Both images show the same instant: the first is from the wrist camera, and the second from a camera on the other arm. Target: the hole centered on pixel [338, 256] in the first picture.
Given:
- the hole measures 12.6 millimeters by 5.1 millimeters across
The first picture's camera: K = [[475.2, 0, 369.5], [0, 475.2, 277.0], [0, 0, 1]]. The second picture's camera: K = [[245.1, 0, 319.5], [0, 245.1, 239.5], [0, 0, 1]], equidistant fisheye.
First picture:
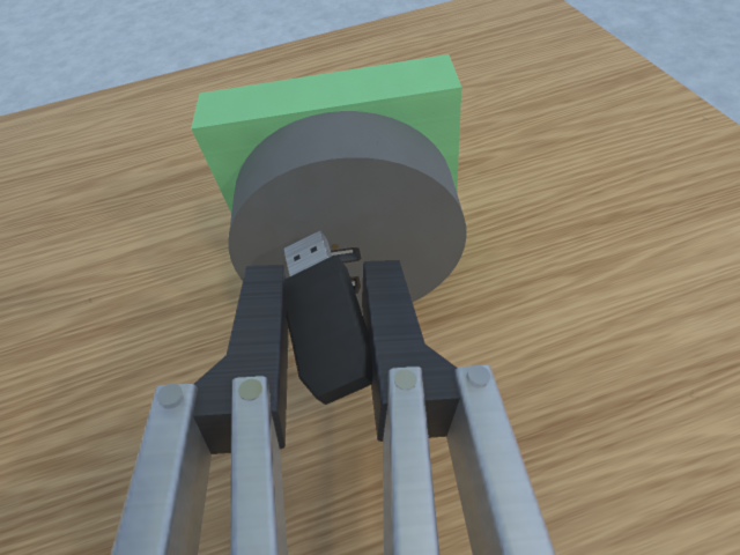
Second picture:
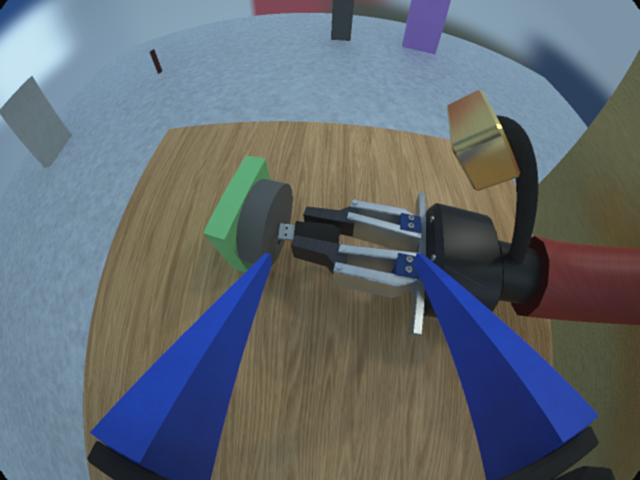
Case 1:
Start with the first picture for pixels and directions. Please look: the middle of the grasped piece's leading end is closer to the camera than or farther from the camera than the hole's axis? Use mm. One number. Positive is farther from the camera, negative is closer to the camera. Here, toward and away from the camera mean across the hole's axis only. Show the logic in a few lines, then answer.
The first picture: tip at (305, 243), hole at (338, 256)
The second picture: tip at (279, 231), hole at (277, 230)
Let g be the gap along the axis, d the offset away from the first picture's camera, and s the offset to the right in the first picture
s ≈ -9.7 mm
In the first picture it looks -4.4 mm out along the axis: 0.76 g + 0.65 d + 0.03 s = -4.4
In the second picture it looks 1.7 mm out along the axis: 0.96 g + 0.23 d + 0.15 s = 1.7
Solving: g = 6.7 mm, d = -14.1 mm
=> -14.1
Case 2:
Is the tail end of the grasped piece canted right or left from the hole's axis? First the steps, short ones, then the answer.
Tip at (305, 243)
30 mm back along its center line: (328, 329)
If it were straight, that would be at (306, 332)
The difference has a component of 21.9 px right
At about 4.06 px/mm, that's 21.9 / 4.06 = 5.4 mm
Its tail end leans asin(5.4 / 30) = 10° that way, so its tip points left
=> Right
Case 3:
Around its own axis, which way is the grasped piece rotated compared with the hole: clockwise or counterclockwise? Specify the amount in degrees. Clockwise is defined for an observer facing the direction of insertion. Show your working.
Across its tip, its midline runs from (286, 252) to (323, 234)
Matched to the hole, that would run from (284, 249) to (325, 237)
So it's rolled about 15° counterclockwise
=> 15° counterclockwise
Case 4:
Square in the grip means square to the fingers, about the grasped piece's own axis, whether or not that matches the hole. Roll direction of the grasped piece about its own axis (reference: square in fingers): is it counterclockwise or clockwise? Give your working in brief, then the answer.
Across its tip, its midline runs from (286, 252) to (323, 234)
Square in the fingers, that would run from (284, 247) to (325, 240)
So it's rolled about 24° counterclockwise
=> Counterclockwise
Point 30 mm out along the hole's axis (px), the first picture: (343, 337)
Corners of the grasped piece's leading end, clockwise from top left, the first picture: (283, 248), (320, 229), (327, 238), (290, 256)
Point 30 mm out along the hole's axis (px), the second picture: (311, 239)
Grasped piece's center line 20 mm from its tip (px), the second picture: (304, 233)
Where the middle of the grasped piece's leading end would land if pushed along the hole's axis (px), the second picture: (271, 229)
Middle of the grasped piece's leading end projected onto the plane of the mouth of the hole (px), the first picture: (305, 227)
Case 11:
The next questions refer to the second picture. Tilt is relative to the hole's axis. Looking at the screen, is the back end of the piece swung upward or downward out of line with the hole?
upward
